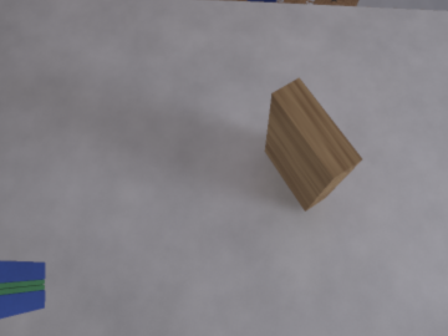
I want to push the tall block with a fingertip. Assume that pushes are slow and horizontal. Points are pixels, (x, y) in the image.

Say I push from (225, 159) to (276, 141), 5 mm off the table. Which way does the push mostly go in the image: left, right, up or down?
right

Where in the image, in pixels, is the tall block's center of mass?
(302, 154)

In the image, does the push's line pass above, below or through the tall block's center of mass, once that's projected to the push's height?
Above it

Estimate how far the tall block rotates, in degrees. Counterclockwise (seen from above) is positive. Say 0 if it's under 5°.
-27
